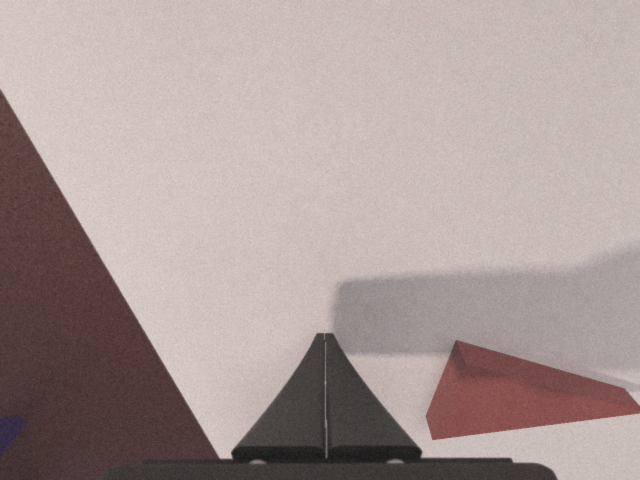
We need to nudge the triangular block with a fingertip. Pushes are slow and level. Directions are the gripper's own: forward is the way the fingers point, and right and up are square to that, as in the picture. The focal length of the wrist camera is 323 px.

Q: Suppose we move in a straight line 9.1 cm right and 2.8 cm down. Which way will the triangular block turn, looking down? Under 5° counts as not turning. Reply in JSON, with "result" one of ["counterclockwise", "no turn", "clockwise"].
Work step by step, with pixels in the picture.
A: The push goes from (324, 337) to (523, 377).
In the picture, it goes mostly right.
The center of mass is at (507, 395).
The push's line passes above the center of mass.
Pushing right, above the center of mass, turns it clockwise.
Answer: {"result": "clockwise"}
